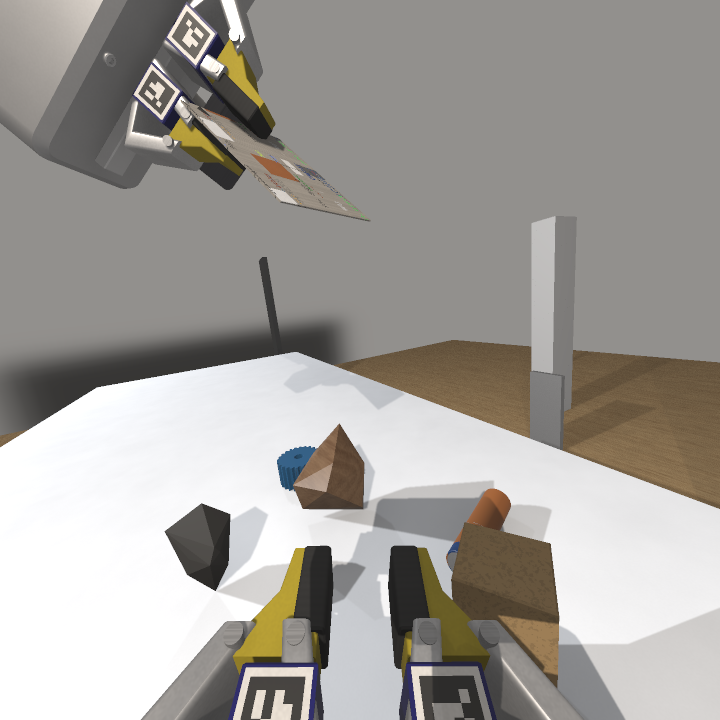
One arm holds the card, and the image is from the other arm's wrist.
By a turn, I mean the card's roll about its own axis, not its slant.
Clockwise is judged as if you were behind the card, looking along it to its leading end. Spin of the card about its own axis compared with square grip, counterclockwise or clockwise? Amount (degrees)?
Clockwise, 26 degrees

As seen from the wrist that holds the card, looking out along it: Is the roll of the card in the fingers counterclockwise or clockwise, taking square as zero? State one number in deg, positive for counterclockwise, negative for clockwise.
-26

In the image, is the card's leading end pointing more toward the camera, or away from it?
Toward
